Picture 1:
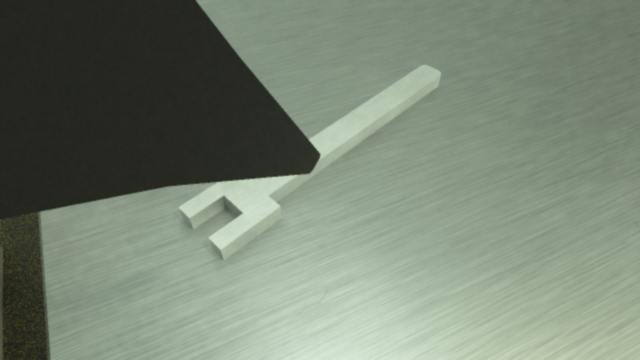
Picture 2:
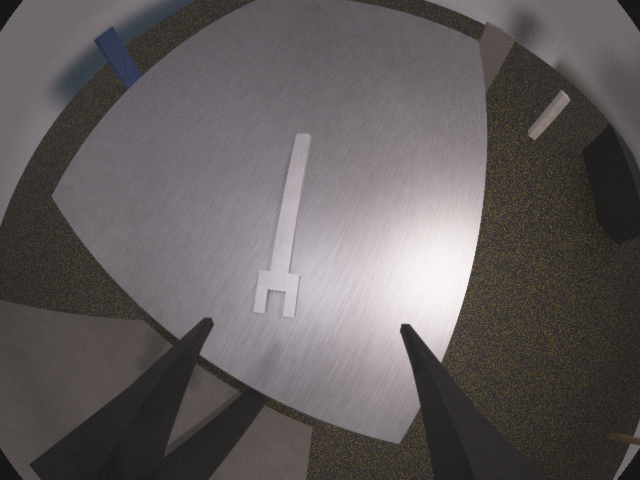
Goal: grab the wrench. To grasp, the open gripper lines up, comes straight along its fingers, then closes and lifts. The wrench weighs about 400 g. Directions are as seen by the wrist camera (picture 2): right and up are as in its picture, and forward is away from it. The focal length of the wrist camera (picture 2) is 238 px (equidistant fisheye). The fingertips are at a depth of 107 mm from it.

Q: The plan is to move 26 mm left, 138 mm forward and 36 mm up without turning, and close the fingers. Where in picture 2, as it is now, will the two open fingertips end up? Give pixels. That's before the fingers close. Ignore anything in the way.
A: [244, 245] and [332, 246]

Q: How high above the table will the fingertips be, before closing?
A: 6 mm

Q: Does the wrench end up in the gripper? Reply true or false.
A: true

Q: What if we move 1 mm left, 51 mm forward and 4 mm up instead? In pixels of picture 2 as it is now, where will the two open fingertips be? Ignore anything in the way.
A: [241, 292] and [375, 295]

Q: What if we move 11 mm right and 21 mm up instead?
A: [230, 282] and [424, 284]
